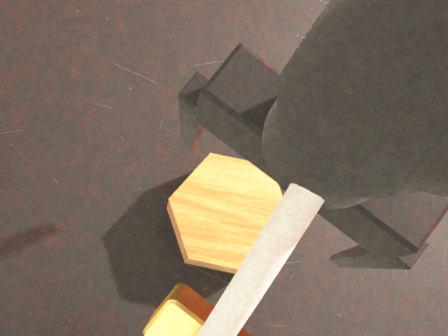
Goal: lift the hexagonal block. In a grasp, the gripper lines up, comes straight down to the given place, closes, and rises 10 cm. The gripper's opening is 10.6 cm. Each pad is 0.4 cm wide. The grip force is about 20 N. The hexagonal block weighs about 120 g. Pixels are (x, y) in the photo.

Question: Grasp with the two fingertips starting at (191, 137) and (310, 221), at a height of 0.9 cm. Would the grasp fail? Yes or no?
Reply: Yes
